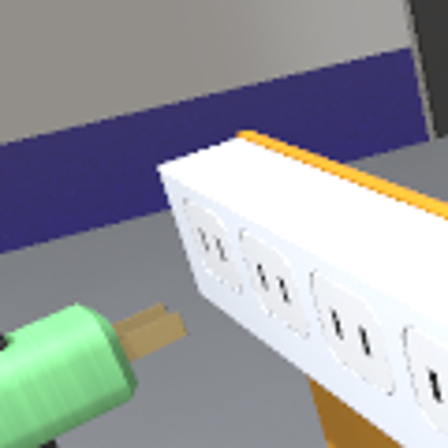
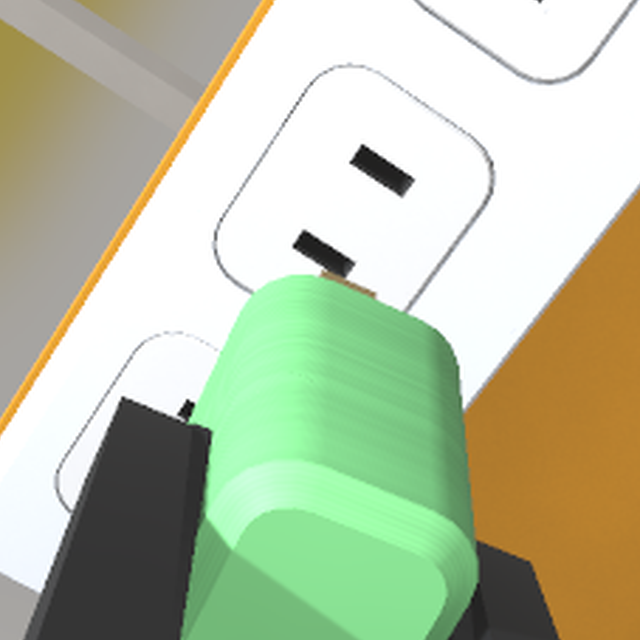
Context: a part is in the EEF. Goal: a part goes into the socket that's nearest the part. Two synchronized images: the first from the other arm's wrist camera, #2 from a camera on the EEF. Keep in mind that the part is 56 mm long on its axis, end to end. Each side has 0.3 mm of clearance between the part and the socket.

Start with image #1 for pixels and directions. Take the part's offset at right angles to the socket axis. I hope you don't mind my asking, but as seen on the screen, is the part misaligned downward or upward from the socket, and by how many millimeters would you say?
Upward, 2.1 mm
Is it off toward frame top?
Yes
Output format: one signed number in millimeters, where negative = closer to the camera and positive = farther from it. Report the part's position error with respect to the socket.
4.6
